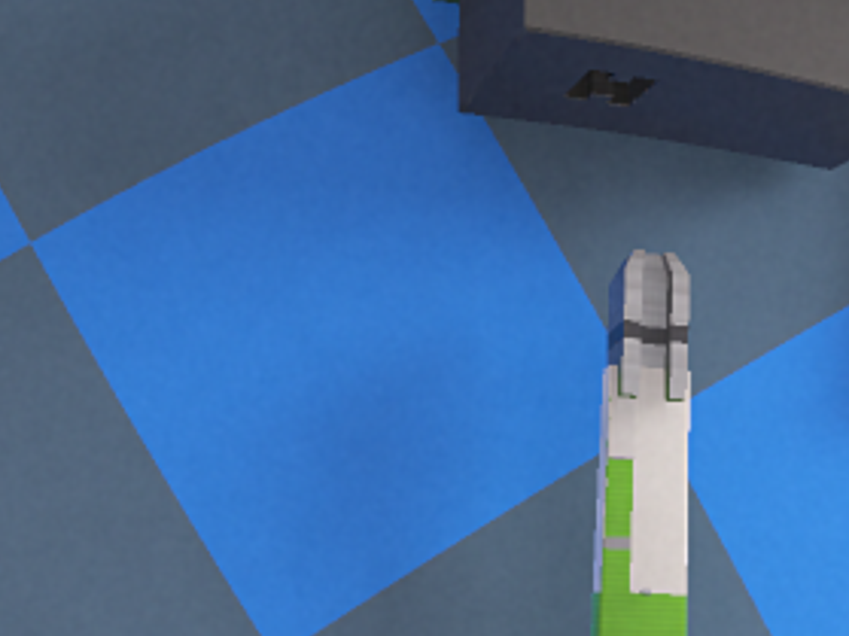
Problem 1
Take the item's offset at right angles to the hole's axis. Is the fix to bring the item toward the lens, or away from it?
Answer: Toward the lens, 3.0 mm.
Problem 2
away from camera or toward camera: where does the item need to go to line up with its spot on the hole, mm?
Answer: toward camera, 3.0 mm
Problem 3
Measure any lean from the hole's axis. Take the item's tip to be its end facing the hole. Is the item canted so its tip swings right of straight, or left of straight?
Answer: Right
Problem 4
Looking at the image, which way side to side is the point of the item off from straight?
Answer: Right
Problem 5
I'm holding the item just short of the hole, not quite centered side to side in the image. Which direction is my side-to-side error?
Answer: Rightward.
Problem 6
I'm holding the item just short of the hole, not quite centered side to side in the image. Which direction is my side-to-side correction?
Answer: Leftward.
